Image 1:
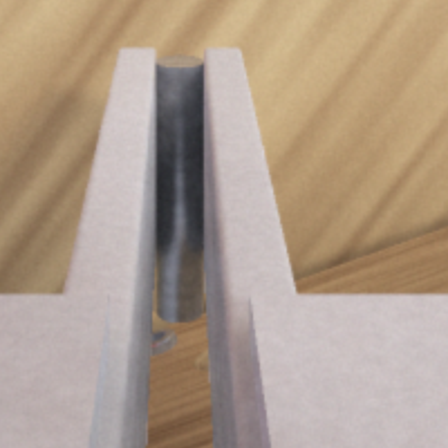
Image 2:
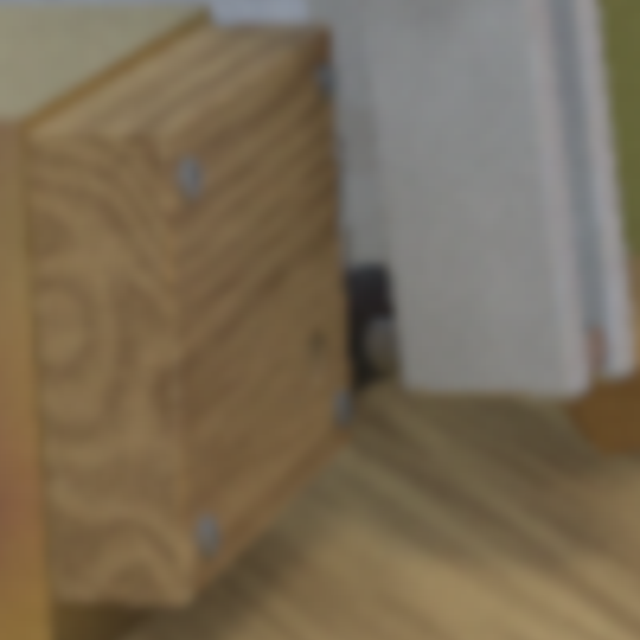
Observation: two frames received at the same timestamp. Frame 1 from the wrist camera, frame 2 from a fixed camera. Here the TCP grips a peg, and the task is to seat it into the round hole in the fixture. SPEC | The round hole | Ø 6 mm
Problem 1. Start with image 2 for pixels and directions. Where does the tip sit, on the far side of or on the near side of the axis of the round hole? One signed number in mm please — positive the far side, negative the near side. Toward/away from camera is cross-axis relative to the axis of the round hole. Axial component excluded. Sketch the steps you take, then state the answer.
Image 2: tip at (381, 342), round hole at (317, 356)
Image 1: tip at (179, 311), round hole at (218, 355)
Let g be the gap along the axis, d the offset away from image 2's camera, and s the offset downward in image 2
s ≈ -1.6 mm
In image 2 it looks 7.0 mm out along the axis: 0.96 g + 0.26 d = 7.0
In image 1 it looks -2.2 mm across the axis (right is positive): -0.93 d + 0.37 s = -2.2
Solving: g = 6.8 mm, d = 1.7 mm
=> 1.7
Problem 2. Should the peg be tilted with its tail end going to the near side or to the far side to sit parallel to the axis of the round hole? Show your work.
If it were straight, the peg would be seen about 75° from end-on
It's seen about 54° from end-on
Its tail end leans 75 - 54 = 21° to the near side, so its tip points to the far side
=> Far side
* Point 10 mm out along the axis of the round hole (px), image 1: (187, 274)
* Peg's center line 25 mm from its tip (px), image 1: (179, 90)
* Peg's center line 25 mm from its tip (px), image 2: (571, 347)
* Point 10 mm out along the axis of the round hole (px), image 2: (406, 357)
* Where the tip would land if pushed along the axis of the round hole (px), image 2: (321, 342)
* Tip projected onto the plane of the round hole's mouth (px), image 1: (201, 366)
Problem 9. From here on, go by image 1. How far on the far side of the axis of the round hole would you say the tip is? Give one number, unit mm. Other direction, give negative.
-0.8
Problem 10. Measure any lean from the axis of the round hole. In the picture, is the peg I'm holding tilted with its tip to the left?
Yes
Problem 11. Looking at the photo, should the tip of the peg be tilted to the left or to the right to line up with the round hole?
To the right.
